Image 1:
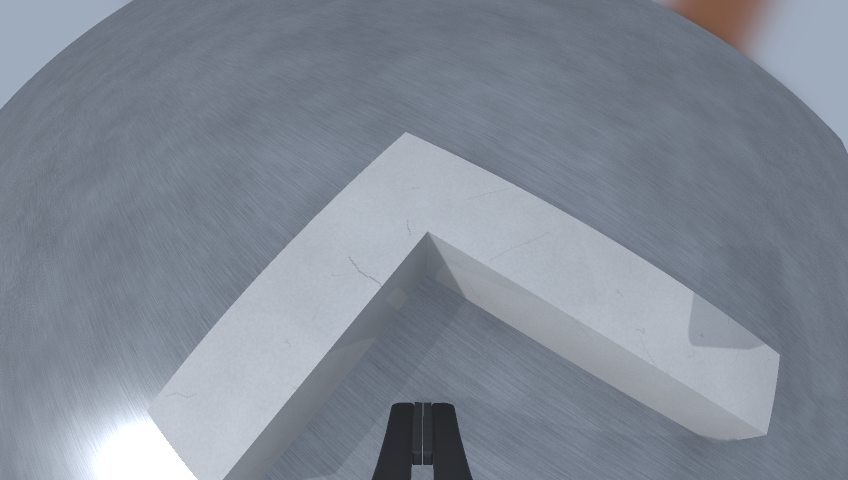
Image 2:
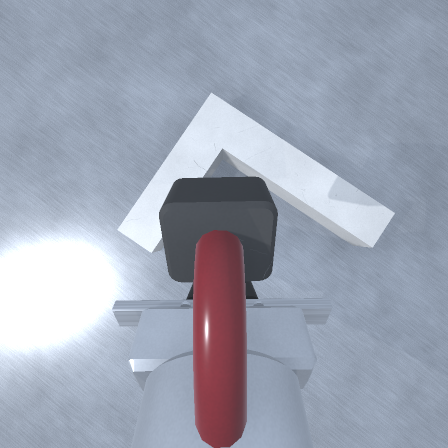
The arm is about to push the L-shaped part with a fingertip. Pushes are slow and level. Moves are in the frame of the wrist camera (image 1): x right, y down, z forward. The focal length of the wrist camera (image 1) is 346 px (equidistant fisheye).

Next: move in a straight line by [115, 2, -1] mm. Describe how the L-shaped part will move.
It slides, and turns counterclockwise by about 15° (seen from above).

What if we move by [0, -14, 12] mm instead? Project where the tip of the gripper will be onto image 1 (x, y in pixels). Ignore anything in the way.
[423, 347]

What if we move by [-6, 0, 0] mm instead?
[402, 407]

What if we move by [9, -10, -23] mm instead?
[466, 414]

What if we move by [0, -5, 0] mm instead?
[422, 393]
